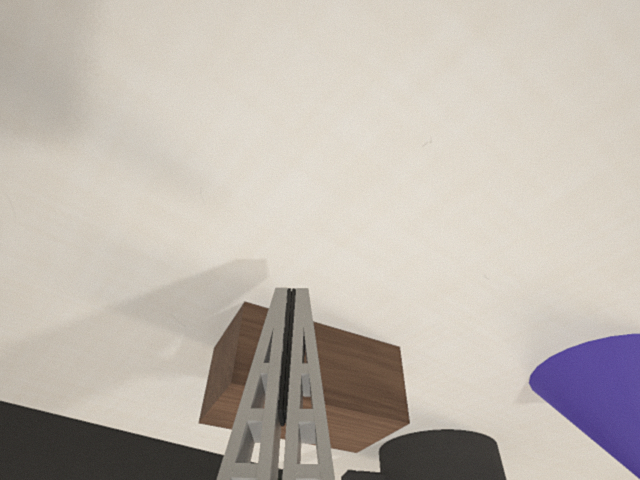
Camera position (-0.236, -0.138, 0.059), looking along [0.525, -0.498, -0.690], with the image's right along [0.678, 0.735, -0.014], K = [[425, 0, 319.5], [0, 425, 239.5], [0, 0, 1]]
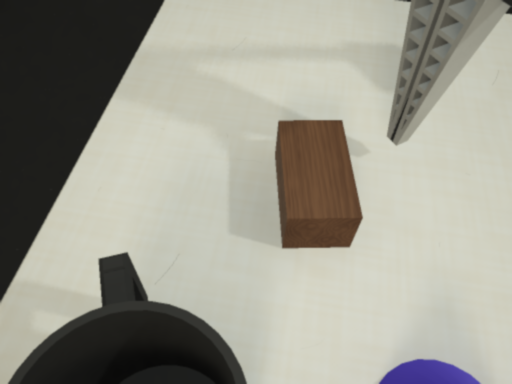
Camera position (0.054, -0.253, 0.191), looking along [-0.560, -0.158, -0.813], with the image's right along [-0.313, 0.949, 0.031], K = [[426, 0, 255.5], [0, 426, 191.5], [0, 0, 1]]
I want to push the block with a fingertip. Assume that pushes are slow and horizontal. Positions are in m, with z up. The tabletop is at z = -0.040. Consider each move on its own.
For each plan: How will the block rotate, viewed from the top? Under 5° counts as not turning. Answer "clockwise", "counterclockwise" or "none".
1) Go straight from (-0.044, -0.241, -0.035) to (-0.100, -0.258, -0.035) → none
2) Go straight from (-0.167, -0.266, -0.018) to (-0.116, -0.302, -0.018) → counterclockwise
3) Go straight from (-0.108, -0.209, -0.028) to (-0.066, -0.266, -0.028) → clockwise
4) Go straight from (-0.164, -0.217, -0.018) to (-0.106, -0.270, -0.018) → counterclockwise
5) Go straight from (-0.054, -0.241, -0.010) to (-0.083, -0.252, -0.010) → none
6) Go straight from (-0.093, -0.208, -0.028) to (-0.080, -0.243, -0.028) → clockwise
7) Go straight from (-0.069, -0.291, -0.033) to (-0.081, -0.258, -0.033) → counterclockwise
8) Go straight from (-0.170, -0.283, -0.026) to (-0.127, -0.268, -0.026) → none
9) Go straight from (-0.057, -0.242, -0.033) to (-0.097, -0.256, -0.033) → none
